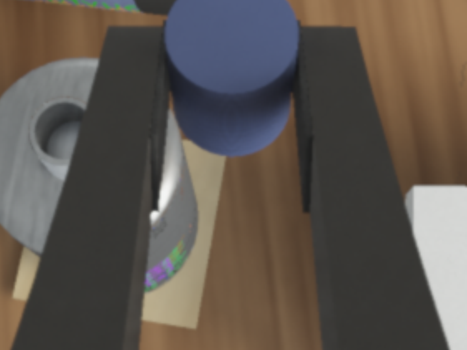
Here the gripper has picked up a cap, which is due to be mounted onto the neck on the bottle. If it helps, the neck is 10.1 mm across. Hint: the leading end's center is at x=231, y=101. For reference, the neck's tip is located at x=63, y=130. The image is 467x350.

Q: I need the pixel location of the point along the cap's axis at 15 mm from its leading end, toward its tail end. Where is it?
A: x=231, y=51
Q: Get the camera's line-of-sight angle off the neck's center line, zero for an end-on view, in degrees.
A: 16
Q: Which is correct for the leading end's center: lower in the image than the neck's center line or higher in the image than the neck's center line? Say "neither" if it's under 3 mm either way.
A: neither
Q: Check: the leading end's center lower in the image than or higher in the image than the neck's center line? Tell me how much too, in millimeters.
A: 0.3 mm lower
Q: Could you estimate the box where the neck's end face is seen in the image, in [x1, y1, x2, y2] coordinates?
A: [28, 96, 99, 165]
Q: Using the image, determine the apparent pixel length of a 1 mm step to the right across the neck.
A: 7.1
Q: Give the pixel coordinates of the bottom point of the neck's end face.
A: x=62, y=165
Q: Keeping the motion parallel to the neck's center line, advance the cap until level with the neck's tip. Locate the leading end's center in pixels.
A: x=233, y=131
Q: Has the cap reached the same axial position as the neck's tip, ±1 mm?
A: no
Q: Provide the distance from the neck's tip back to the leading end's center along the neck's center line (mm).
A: 16.7
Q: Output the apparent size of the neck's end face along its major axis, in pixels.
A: 72
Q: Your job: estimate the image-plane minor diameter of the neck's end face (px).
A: 68
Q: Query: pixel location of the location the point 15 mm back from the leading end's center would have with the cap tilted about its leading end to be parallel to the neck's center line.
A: x=229, y=69
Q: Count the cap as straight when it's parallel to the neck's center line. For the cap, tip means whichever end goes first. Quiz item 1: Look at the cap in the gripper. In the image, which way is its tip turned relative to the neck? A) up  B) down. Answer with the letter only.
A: B
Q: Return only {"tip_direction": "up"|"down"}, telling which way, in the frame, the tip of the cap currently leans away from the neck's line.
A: {"tip_direction": "down"}
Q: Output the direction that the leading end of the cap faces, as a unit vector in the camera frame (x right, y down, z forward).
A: [0.00, 0.45, 0.89]
